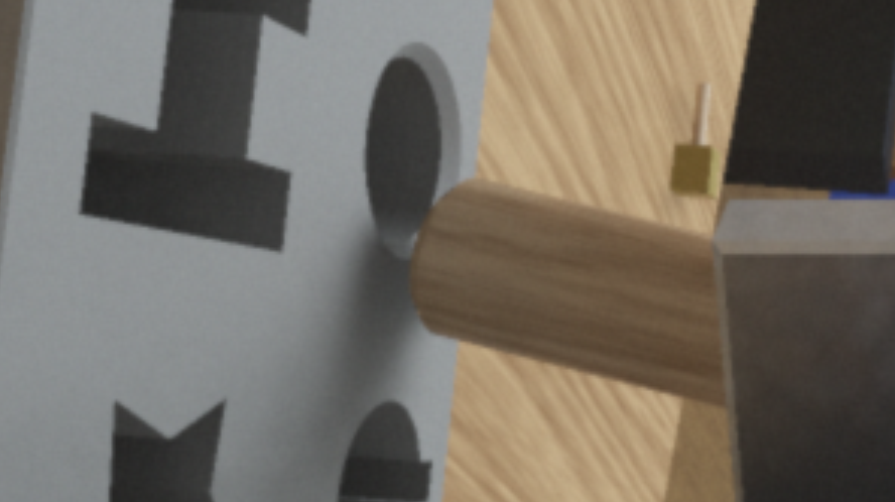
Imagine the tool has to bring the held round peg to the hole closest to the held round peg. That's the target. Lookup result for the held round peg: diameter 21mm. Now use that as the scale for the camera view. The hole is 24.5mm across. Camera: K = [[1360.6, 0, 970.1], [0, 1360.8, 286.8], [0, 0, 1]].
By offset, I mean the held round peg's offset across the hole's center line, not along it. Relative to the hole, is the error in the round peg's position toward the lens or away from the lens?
Toward the lens
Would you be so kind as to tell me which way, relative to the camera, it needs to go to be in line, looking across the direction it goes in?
Away from the camera
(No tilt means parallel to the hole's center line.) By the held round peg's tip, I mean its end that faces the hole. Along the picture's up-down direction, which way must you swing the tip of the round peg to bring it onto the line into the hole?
Downward
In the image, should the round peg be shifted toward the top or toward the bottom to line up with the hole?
Toward the top
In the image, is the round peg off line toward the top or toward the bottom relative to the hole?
Toward the bottom
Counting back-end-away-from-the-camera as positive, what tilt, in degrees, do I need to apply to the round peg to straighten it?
4 degrees
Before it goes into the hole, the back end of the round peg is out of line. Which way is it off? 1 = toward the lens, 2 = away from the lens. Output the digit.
1
